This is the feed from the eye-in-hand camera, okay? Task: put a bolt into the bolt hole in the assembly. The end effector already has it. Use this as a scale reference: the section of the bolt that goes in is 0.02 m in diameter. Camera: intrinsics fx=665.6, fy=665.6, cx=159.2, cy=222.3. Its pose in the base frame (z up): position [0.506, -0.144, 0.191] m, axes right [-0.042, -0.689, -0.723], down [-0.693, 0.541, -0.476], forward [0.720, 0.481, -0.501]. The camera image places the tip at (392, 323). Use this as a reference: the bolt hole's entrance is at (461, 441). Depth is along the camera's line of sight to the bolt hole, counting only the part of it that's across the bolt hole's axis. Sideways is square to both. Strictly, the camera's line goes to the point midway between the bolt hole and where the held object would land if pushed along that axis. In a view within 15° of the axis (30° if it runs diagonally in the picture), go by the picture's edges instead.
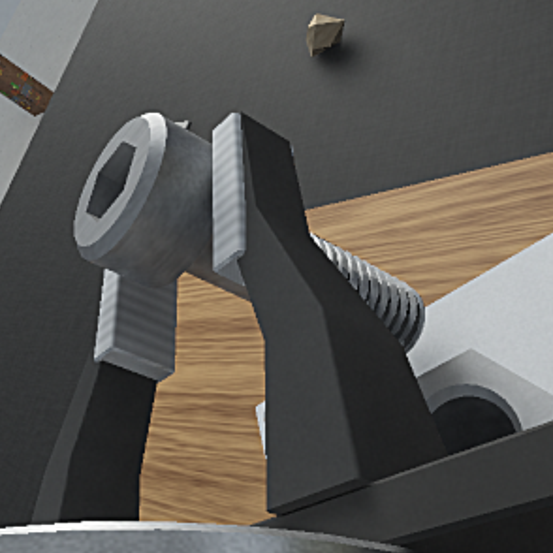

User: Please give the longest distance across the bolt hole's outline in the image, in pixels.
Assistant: 101 px

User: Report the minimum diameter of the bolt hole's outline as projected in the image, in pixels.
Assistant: 98 px

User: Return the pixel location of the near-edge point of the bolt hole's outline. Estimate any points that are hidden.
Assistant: (504, 473)

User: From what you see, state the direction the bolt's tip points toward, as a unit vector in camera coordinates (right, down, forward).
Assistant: [0.82, 0.40, 0.41]

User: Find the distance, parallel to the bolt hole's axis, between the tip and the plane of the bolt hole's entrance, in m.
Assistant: 0.0073 m

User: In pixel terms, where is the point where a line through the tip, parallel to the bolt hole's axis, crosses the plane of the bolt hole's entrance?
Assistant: (408, 335)

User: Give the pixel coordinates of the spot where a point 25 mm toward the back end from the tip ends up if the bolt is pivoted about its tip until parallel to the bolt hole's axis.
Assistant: (329, 277)

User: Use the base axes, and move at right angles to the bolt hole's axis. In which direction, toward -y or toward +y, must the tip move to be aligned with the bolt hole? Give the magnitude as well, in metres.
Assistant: -y, 0.0025 m

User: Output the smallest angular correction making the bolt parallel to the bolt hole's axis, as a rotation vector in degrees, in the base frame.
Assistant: [9, -1, 0]

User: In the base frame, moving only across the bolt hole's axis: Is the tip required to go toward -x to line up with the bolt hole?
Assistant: yes

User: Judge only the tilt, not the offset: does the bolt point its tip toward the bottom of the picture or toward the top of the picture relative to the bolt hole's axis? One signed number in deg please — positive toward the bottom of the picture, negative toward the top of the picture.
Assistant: -7

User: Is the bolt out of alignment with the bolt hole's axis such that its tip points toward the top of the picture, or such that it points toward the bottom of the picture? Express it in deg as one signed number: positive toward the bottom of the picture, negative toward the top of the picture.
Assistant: -7

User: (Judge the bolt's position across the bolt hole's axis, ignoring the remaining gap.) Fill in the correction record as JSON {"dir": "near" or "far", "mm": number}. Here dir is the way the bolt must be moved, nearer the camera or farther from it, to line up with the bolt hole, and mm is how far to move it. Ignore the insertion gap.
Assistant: {"dir": "near", "mm": 25.8}

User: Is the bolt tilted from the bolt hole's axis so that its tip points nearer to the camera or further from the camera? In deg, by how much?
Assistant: nearer, 5°

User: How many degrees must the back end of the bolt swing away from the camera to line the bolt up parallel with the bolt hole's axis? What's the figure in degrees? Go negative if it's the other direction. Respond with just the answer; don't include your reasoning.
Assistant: -5

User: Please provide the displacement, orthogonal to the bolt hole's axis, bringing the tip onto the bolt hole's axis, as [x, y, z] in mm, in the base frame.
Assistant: [-28.8, -2.5, 0.0]

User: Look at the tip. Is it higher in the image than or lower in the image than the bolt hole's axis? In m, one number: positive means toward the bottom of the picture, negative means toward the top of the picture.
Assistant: -0.0130

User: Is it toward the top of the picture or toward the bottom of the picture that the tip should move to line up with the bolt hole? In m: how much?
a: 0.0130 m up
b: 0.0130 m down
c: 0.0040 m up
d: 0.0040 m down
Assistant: b
